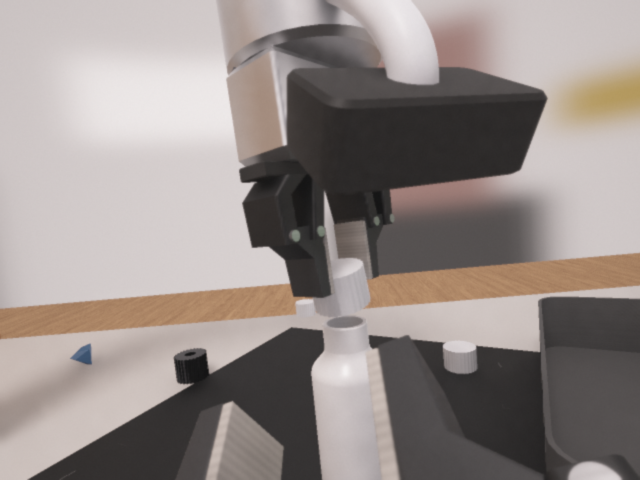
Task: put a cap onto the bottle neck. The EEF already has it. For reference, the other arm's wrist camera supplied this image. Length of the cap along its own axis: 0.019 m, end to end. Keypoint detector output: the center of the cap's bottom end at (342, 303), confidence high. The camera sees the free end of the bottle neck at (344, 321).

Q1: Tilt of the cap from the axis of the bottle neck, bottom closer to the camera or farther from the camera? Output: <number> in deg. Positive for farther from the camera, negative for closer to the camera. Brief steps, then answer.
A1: If it were straight, the cap would be seen about 75° from end-on
It's seen about 66° from end-on
Its top leans 75 - 66 = 9° closer to the camera, so its bottom points farther from the camera
Answer: 9
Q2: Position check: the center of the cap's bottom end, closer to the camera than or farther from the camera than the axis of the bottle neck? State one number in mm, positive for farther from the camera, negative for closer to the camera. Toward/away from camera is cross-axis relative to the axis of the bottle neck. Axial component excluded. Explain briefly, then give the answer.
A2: Bottom at (342, 303), bottle neck at (344, 321)
Gap along the axis ≈ 9.5 mm
Pushed straight on, it lands at (344, 322)
Its miss has a component of 0.1 px closer to the camera
Scale that way ≈ 0.63 px/mm
Offset = 0.1 / 0.63 = 0.2 mm
Answer: -0.2
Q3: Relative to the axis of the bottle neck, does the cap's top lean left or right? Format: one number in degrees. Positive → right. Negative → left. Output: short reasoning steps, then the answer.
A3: Bottom at (342, 303)
10 mm back along its center line: (338, 284)
If it were straight, that would be at (340, 283)
The difference has a component of 2.5 px left
At about 2.04 px/mm, that's 2.5 / 2.04 = 1.2 mm
Its top leans asin(1.2 / 10) = 7° that way, so its bottom points right
Answer: -7
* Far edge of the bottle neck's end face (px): (344, 315)
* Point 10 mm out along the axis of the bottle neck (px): (342, 302)
